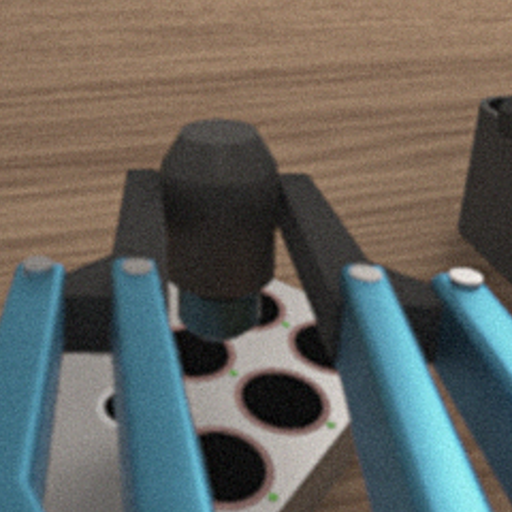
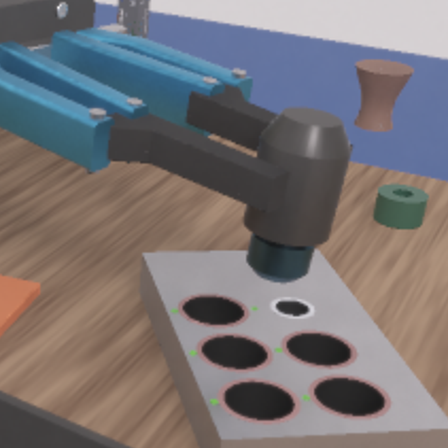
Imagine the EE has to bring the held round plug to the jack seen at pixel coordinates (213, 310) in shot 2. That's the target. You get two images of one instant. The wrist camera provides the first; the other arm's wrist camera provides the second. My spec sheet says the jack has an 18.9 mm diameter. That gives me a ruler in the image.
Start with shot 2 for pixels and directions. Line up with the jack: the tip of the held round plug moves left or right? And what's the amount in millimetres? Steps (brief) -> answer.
Lower end at (275, 272), jack at (213, 310)
Gap along the axis ≈ 19.9 mm
Pushed straight in, it lands at (266, 333)
Its miss has a component of 55.2 px right
Scale that way ≈ 3.33 px/mm
Offset = 55.2 / 3.33 = 16.6 mm
Answer: 16.6 mm left
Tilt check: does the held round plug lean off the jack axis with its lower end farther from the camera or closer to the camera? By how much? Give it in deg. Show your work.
If it were straight, the held round plug would be seen about 65° from end-on
It's seen about 66° from end-on
Its upper end leans 66 - 65 = 1° farther from the camera, so its lower end points closer to the camera
Answer: 1° closer
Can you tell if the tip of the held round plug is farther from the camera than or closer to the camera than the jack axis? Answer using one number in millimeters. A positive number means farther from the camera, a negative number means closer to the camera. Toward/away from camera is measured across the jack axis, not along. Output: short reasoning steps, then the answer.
Shot 2: lower end at (275, 272), jack at (213, 310)
Shot 1: lower end at (218, 324), jack at (220, 465)
Let g be the gap along the axis, d the offset away from shot 2's camera, and s the offset to the right in shot 2
s ≈ 16.6 mm
In shot 2 it looks 12.6 mm out along the axis: 0.89 g + 0.46 d - 0.01 s = 12.6
In shot 1 it looks 27.8 mm out along the axis: 0.71 g - 0.47 d + 0.53 s = 27.8
Solving: g = 19.8 mm, d = -10.5 mm
Answer: -10.5
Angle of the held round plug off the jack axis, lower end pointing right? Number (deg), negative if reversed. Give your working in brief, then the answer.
Lower end at (275, 272)
30 mm back along its center line: (299, 172)
If it were straight, that would be at (290, 172)
The difference has a component of 8.4 px right
At about 3.75 px/mm, that's 8.4 / 3.75 = 2.2 mm
Its upper end leans asin(2.2 / 30) = 4° that way, so its lower end points left
Answer: -4
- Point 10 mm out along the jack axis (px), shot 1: (223, 426)
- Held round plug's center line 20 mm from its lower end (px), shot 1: (218, 243)
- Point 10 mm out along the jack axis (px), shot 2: (217, 281)
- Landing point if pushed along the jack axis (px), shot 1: (212, 397)
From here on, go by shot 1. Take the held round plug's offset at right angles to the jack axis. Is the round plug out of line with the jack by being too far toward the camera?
No
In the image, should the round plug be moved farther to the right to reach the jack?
Yes
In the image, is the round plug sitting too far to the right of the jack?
No
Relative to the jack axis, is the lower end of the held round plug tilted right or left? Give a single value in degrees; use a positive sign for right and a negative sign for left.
3
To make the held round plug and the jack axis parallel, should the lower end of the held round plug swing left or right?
Left
